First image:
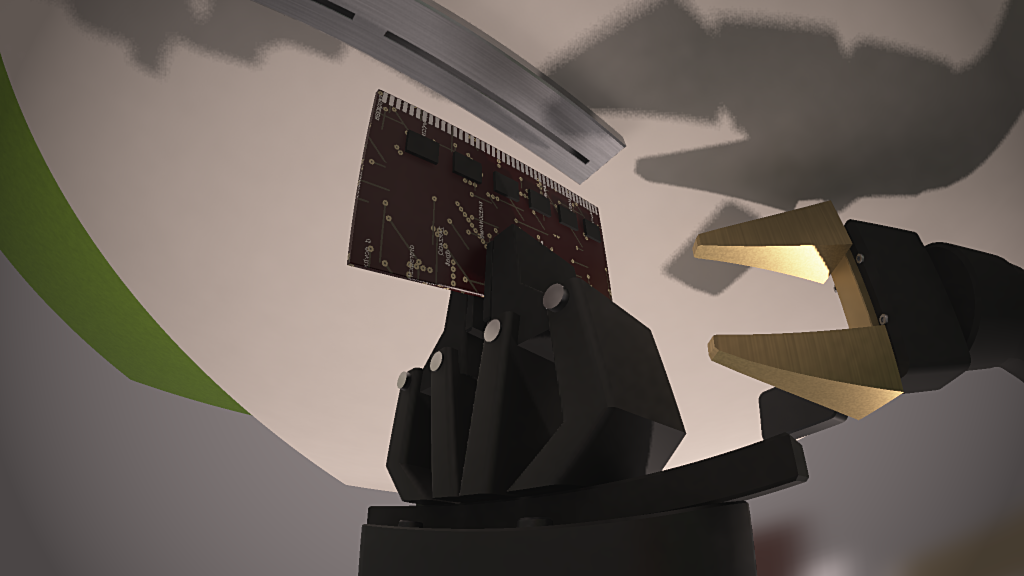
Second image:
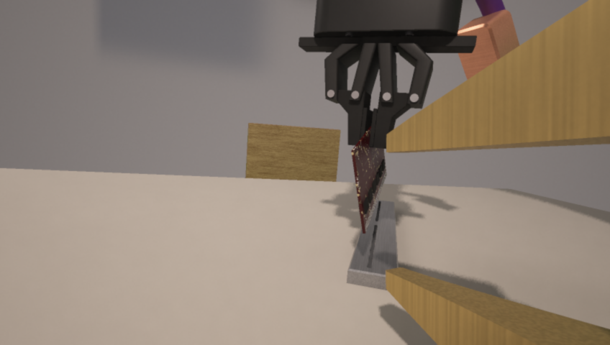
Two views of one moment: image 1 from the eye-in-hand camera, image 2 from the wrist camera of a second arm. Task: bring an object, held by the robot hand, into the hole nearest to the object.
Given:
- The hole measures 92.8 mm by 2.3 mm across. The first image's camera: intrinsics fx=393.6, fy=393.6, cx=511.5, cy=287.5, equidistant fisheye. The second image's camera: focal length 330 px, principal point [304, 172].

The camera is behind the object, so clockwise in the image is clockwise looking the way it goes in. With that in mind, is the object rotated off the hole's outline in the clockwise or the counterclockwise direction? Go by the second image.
It's rotated off in the clockwise direction.

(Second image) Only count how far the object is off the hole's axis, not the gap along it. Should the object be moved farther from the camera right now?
Yes

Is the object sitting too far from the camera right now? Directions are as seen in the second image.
No

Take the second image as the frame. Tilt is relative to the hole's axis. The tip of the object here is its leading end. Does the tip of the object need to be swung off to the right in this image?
No.

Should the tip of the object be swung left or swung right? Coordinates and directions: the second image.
It should be swung left.

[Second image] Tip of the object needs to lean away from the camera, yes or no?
No

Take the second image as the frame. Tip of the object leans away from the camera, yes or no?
Yes

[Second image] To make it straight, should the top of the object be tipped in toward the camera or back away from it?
It should be tipped 13 degrees back away from the camera.
